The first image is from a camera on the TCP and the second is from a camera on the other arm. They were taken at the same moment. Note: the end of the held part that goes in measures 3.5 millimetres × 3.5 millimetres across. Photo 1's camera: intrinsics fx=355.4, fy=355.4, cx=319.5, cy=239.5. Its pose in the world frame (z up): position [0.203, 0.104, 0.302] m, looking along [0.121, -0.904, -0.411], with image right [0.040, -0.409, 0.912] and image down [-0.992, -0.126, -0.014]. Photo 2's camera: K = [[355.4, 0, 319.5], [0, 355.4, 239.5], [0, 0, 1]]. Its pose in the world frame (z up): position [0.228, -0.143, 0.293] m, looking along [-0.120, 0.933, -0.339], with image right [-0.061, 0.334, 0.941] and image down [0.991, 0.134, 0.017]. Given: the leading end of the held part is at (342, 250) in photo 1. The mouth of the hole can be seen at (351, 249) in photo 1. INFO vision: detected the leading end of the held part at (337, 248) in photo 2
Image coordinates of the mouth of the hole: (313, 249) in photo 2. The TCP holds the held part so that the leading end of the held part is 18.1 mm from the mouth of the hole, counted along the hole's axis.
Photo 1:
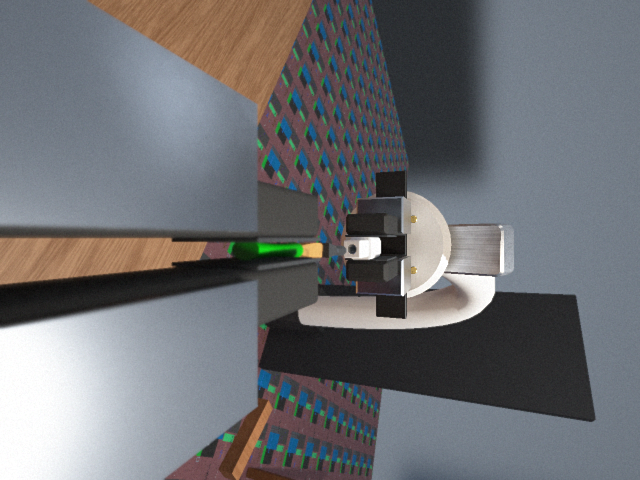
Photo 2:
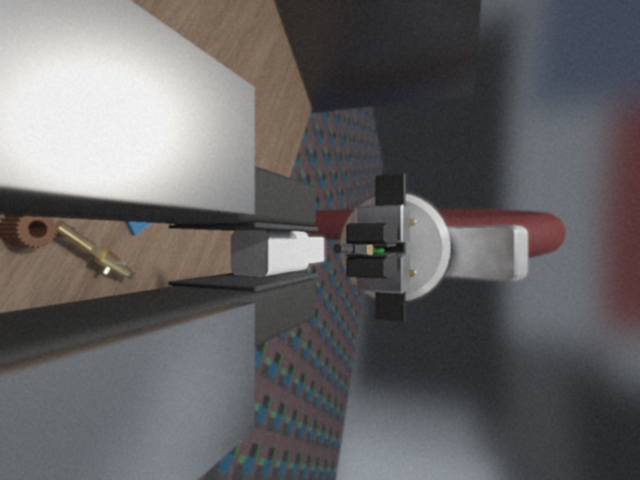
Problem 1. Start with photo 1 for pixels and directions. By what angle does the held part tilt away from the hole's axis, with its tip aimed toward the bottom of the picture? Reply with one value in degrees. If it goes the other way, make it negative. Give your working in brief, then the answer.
Tip at (342, 250)
50 mm back along its center line: (277, 250)
If it were straight, that would be at (281, 257)
The difference has a component of 8.1 px toward the top of the picture
At about 4.11 px/mm, that's 8.1 / 4.11 = 2.0 mm
Its rear end leans asin(2.0 / 50) = 2° that way, so its tip points toward the bottom of the picture
=> +2

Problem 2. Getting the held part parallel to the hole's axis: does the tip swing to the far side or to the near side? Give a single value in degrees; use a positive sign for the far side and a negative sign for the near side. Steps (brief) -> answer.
Tip at (342, 250)
50 mm back along its center line: (277, 250)
If it were straight, that would be at (281, 257)
The difference has a component of 2.5 px to the far side
At about 3.67 px/mm, that's 2.5 / 3.67 = 0.7 mm
Its rear end leans asin(0.7 / 50) = 1° that way, so its tip points to the near side
=> +1

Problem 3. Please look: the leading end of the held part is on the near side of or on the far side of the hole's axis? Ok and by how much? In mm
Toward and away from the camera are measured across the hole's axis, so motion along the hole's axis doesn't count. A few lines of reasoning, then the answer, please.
Photo 1: tip at (342, 250), hole at (351, 249)
Photo 2: tip at (337, 248), hole at (313, 249)
Let g be the gap along the axis, d the offset away from photo 1's camera, and s the offset downward in photo 1
s ≈ 0.1 mm
In photo 1 it looks 3.6 mm out along the axis: 0.27 g + 0.96 d = 3.6
In photo 2 it looks 8.7 mm out along the axis: 0.41 g - 0.89 d + 0.17 s = 8.7
Solving: g = 18.2 mm, d = -1.4 mm
=> Near side, 1.4 mm
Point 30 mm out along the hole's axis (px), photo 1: (328, 251)
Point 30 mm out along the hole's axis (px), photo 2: (344, 247)
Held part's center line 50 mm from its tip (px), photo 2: (371, 250)
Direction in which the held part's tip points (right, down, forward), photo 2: [-0.38, -0.04, -0.92]
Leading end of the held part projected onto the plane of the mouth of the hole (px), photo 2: (317, 249)
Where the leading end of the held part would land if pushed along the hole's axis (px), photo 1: (354, 249)
